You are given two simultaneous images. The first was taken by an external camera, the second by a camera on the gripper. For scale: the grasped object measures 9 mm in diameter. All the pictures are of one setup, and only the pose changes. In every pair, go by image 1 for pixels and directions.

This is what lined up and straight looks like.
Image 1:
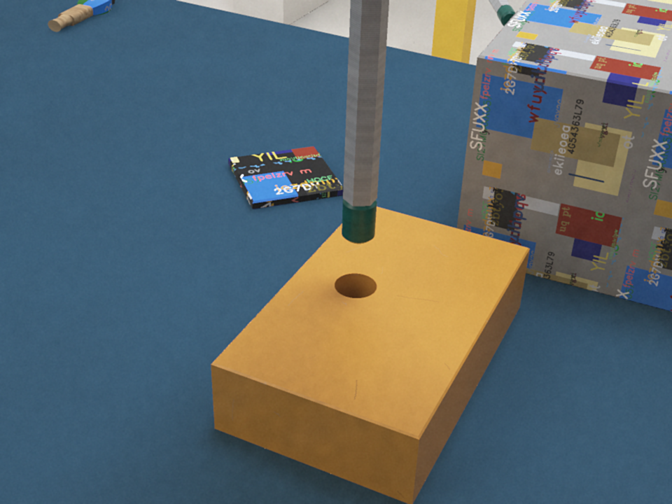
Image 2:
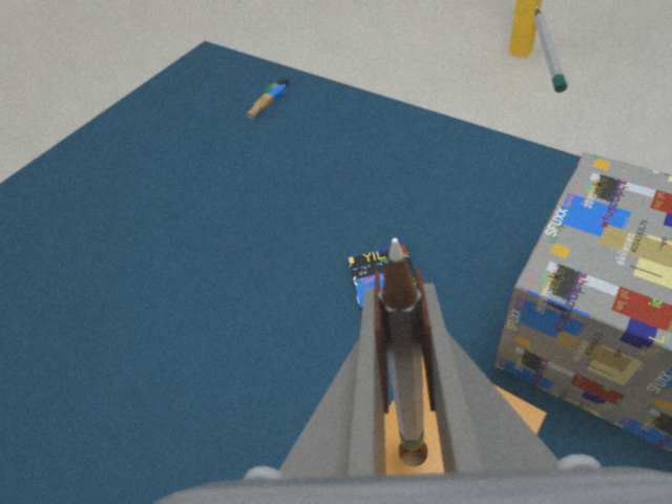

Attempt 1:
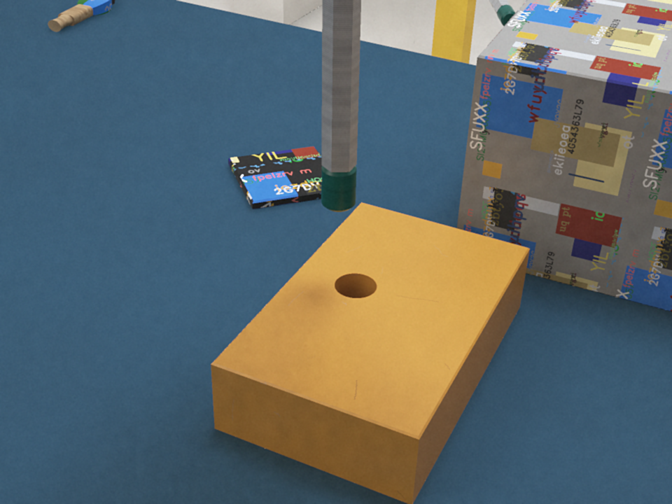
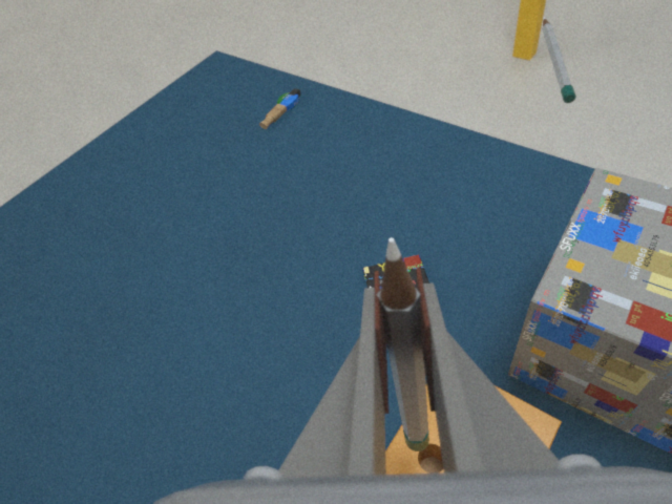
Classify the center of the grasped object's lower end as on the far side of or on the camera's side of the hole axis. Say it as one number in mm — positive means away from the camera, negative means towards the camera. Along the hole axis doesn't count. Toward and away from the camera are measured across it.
-0.9
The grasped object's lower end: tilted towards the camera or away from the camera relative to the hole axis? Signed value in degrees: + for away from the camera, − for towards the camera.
0
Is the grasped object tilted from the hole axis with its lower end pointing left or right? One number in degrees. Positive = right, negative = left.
1
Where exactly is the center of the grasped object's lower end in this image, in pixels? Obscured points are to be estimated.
(338, 205)
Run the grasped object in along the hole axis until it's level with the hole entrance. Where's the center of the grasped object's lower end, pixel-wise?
(335, 286)

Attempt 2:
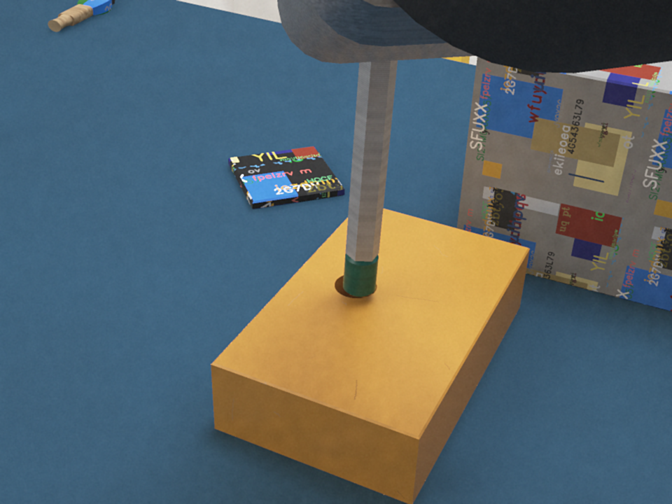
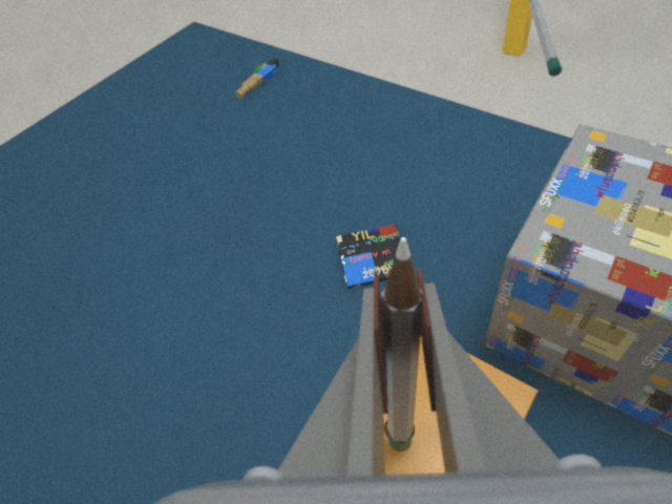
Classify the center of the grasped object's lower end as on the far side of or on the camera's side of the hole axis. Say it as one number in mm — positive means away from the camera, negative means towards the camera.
-4.7
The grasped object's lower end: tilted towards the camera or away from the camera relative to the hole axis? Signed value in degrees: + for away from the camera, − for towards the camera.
0
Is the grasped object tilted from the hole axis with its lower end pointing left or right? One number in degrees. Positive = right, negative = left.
-2
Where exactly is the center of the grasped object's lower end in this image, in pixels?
(359, 289)
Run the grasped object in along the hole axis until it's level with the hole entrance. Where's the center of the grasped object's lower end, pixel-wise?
(358, 295)

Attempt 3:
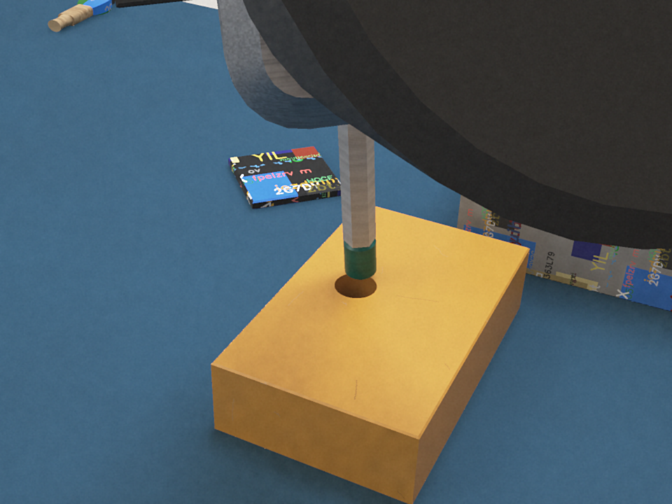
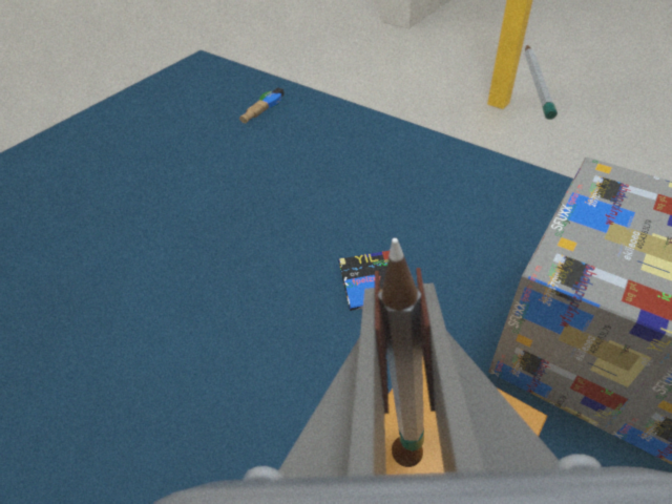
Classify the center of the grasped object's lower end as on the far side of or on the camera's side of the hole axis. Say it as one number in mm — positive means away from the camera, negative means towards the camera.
3.9
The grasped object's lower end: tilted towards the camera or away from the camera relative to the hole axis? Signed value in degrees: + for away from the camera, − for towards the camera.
6
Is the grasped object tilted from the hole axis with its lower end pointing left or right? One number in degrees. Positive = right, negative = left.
4
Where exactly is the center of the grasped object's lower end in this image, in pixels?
(360, 271)
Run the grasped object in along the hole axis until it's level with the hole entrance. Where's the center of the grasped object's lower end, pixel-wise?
(360, 277)

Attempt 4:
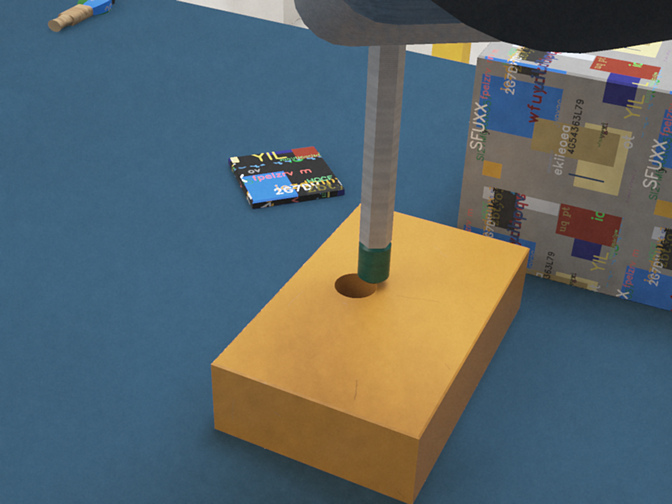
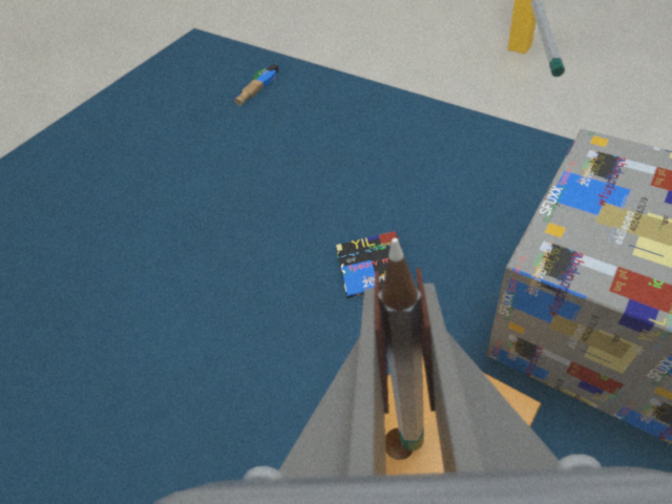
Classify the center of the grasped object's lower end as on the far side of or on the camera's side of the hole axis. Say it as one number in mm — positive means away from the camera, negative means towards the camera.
1.9
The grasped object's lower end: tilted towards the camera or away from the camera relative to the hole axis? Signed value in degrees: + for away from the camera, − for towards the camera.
0
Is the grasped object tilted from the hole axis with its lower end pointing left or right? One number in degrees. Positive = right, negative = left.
0
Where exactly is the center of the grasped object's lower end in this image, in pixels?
(373, 276)
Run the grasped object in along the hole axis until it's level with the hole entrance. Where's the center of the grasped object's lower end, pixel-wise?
(372, 282)

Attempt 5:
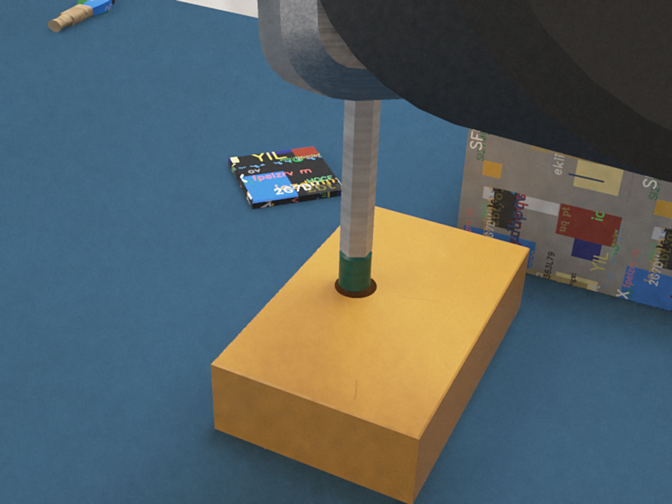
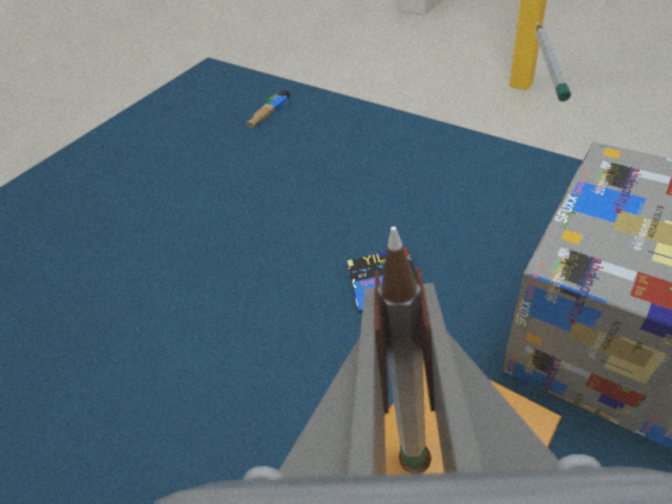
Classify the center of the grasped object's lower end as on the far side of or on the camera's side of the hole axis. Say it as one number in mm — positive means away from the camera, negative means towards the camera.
0.0
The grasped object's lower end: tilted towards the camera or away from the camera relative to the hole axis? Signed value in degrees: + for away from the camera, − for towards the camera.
0
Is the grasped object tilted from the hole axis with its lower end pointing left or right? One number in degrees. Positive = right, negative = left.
0
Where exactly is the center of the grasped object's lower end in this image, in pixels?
(354, 285)
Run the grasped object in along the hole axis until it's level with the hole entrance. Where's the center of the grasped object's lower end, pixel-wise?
(354, 285)
